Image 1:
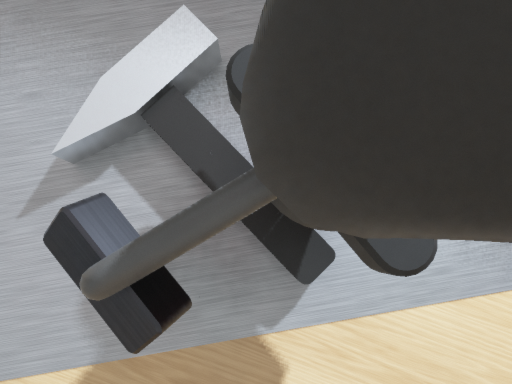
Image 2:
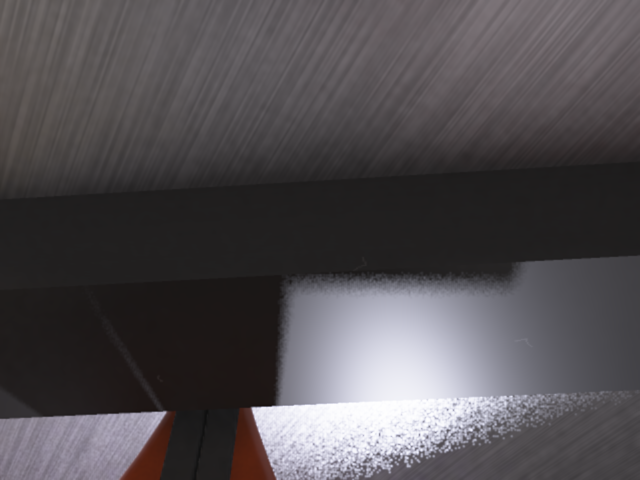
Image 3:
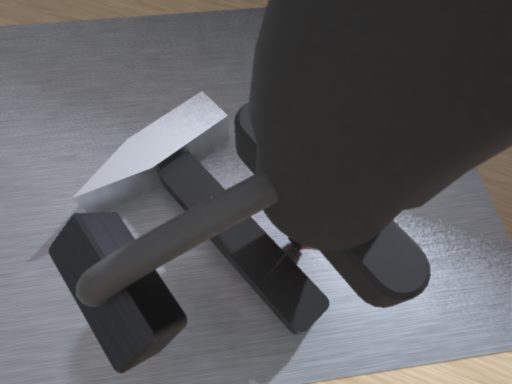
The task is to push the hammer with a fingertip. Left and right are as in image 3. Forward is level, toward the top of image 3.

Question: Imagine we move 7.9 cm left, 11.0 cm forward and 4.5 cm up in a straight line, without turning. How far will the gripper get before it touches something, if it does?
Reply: All the way
